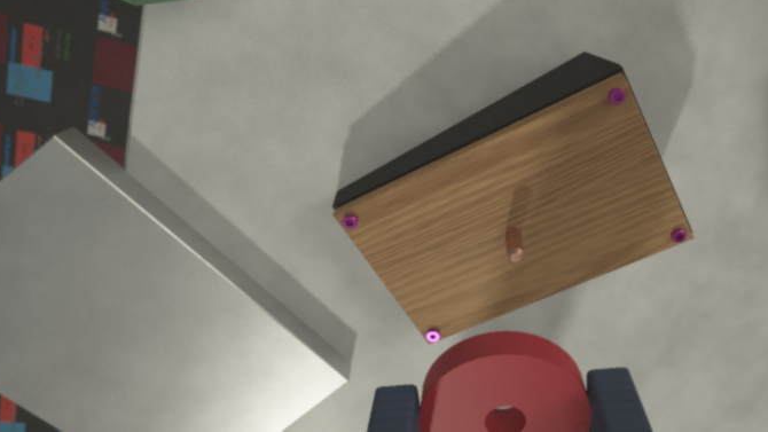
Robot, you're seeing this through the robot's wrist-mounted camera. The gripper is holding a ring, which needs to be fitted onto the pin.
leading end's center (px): [503, 394]
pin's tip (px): [516, 257]
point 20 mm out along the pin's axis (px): [519, 294]
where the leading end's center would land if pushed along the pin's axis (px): [495, 233]
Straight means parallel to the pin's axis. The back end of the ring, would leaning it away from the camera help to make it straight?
Yes
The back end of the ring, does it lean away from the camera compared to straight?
No
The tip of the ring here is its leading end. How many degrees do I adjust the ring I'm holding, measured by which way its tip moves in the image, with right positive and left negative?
2°
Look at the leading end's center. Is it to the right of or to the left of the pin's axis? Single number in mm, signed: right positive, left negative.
-6.9
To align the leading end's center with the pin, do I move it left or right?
right
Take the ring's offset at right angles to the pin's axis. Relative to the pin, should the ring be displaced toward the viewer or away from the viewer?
Away from the viewer
